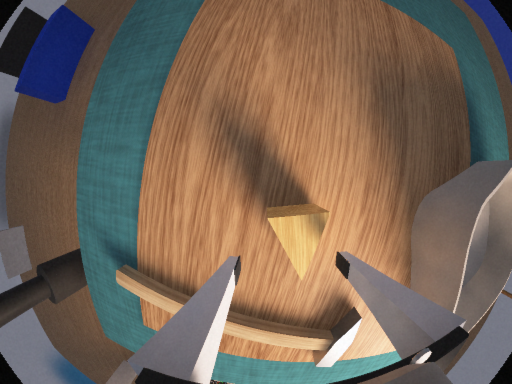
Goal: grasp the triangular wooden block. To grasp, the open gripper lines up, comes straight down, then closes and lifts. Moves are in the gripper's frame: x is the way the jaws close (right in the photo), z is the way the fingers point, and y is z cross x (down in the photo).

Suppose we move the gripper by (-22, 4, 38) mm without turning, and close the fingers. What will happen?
A finger hits the triangular wooden block on the way in.

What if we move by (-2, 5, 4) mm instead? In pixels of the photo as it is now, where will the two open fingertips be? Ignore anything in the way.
(239, 266) and (330, 262)

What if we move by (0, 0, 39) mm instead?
(246, 242) and (319, 239)
